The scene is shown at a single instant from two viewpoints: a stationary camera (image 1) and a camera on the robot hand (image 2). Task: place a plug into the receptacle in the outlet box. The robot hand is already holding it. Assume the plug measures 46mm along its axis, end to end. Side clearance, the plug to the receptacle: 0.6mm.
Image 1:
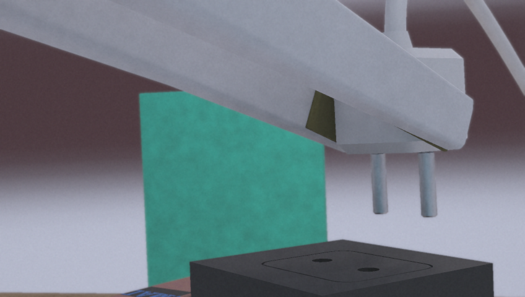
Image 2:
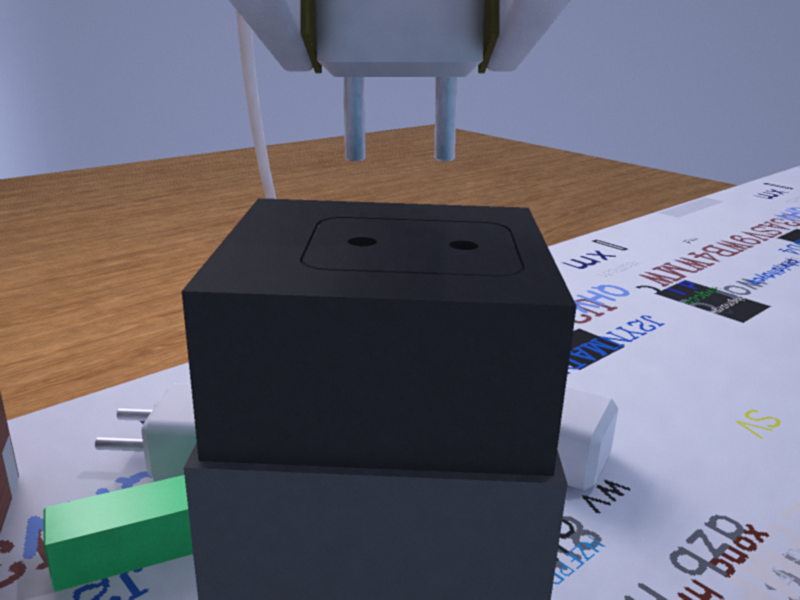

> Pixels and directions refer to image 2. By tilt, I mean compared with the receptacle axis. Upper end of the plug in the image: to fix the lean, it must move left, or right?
right
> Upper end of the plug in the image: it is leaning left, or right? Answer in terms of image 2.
left
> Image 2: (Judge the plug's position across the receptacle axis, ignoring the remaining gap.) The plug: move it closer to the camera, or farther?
Closer
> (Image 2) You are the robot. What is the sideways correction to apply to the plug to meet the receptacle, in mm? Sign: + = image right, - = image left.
+3 mm
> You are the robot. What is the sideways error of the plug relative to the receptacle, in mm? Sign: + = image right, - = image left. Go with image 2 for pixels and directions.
-3 mm
